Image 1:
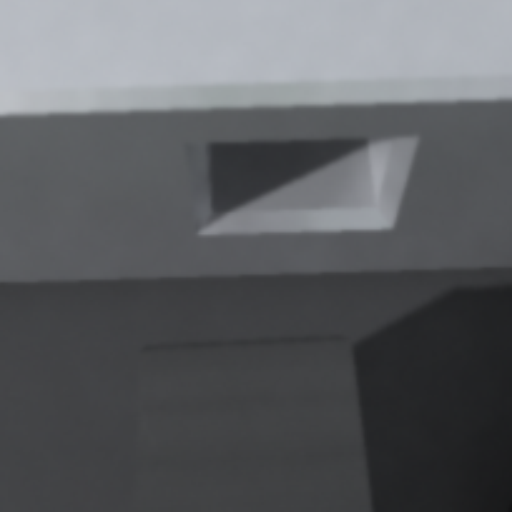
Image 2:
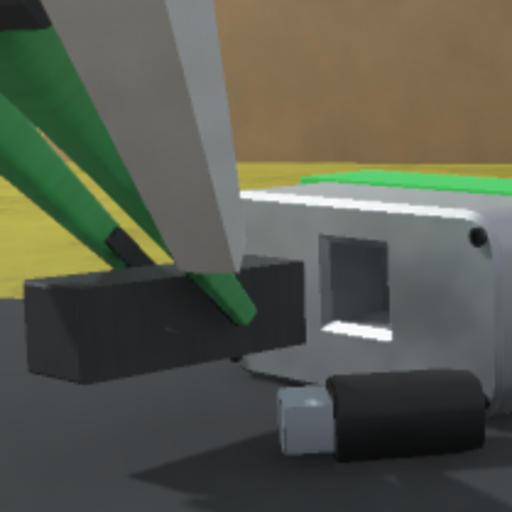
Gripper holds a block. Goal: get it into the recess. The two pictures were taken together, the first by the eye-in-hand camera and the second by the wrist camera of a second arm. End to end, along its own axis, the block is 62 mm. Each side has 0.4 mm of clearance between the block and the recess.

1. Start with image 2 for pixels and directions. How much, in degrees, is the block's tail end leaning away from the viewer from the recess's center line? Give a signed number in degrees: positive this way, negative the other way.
-1
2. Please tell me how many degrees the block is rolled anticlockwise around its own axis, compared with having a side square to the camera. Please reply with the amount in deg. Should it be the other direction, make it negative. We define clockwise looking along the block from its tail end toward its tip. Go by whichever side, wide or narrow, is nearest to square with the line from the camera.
-11
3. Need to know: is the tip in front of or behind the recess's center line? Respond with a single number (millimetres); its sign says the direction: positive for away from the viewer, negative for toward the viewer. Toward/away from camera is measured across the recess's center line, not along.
6
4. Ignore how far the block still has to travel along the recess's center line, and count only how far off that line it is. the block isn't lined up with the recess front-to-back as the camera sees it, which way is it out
back, away from the camera
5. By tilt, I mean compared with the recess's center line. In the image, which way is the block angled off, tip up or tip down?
Tip down
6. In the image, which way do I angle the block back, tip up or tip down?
Tip up
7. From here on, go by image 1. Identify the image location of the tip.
(246, 369)
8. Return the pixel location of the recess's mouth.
(298, 190)
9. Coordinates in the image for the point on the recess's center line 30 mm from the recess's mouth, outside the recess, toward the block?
(320, 500)
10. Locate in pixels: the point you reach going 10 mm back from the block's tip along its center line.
(251, 484)
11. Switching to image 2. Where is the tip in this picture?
(278, 298)
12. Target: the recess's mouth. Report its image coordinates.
(353, 286)
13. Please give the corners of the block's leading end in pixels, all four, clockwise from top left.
(252, 257), (304, 263), (306, 339), (254, 331)
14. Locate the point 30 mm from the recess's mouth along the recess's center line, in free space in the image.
(259, 304)
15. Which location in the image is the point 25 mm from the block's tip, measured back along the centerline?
(195, 310)
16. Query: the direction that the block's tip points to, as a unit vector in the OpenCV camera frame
[0.61, -0.14, 0.78]
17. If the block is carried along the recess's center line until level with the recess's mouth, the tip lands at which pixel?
(335, 287)
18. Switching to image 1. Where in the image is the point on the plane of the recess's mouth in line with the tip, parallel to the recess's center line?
(241, 194)
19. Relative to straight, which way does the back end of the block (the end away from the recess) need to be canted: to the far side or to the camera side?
Far side
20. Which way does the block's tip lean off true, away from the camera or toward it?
Away
